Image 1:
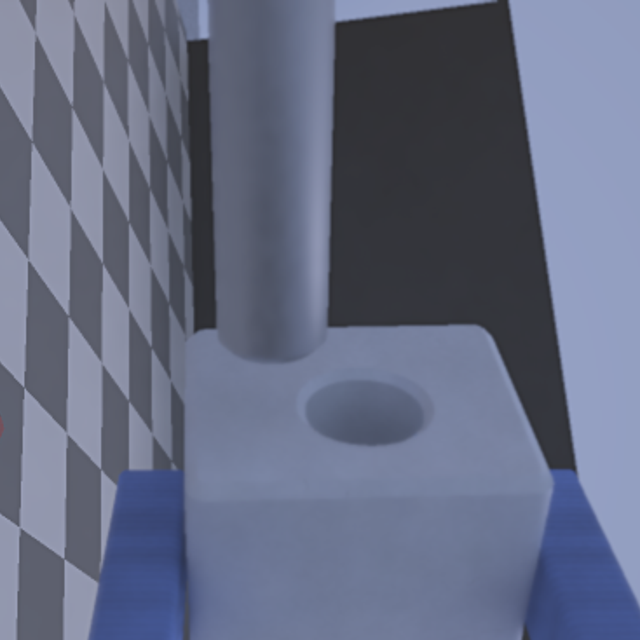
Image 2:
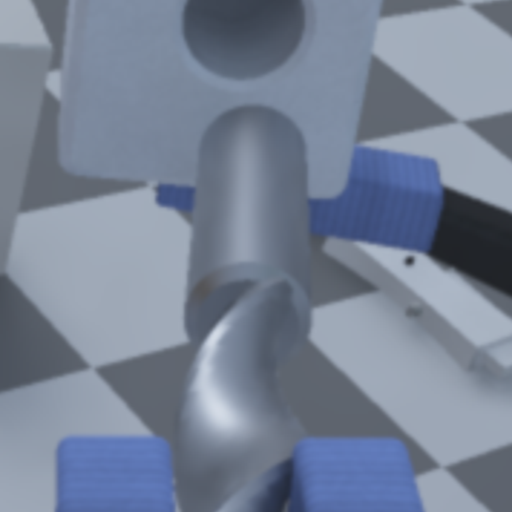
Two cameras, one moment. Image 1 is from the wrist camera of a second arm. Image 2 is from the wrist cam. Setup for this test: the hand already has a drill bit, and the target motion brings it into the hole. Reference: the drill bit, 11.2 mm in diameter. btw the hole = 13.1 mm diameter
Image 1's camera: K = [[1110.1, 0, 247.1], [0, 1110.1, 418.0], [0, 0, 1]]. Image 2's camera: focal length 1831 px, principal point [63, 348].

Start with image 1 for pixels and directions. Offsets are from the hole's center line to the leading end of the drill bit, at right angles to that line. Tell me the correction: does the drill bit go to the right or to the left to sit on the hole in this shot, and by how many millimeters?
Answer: To the right, 10.1 millimeters

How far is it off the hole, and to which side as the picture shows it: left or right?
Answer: 10.1 mm to the left

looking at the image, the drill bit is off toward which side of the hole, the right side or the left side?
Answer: the left side

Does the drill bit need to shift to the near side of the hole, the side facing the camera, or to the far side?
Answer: far

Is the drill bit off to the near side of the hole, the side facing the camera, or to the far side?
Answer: near

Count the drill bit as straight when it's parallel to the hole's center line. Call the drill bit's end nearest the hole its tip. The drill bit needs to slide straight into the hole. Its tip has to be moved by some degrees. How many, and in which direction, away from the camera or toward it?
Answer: 5 degrees, away from the camera.

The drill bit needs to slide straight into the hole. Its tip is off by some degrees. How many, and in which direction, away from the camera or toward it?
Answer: 5 degrees, toward the camera.
